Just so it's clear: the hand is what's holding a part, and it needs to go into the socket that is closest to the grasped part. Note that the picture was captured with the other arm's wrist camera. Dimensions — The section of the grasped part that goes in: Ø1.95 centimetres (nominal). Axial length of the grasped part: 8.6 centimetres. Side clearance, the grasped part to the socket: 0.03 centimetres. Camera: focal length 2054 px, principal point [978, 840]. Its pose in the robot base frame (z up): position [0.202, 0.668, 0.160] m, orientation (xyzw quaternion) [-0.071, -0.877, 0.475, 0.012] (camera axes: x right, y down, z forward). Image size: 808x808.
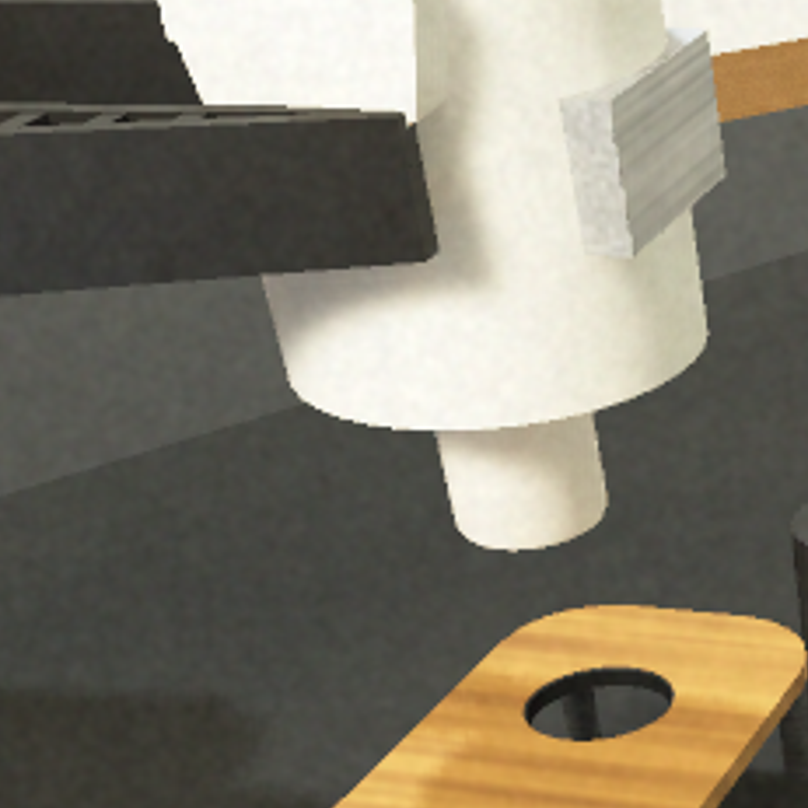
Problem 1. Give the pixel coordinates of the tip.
[533, 515]
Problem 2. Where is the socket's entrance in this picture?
[599, 702]
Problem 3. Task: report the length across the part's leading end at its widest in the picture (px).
144
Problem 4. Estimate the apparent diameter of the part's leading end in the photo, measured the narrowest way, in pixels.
63
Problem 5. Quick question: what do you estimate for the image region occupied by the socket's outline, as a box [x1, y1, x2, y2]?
[526, 667, 671, 739]
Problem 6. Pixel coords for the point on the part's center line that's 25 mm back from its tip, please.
[495, 331]
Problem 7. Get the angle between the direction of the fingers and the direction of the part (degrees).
90.1
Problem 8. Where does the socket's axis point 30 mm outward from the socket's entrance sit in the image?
[564, 501]
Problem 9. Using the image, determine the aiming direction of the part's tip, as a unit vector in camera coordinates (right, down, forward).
[0.05, 0.80, 0.59]
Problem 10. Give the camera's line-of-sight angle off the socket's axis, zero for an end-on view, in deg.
61.6
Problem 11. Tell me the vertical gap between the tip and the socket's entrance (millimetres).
29
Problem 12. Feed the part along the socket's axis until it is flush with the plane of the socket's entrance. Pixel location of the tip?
[568, 710]
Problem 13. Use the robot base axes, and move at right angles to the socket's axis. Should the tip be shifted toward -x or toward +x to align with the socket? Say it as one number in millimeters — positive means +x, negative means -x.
-4
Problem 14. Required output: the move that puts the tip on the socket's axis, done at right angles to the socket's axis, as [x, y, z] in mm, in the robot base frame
[-4.2, -1.4, 0.0]
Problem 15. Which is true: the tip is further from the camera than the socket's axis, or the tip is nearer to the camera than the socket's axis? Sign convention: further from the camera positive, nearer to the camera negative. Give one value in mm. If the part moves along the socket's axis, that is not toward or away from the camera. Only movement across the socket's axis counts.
-1
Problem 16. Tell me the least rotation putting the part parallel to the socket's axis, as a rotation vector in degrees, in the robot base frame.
[3, -1, 0]
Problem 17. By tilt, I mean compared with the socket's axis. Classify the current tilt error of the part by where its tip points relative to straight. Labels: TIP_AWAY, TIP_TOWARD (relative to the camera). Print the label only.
TIP_AWAY
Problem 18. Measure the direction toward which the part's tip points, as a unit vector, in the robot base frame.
[-0.01, -0.05, -1.00]
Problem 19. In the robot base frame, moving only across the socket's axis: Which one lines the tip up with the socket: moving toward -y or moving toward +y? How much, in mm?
1 mm -y
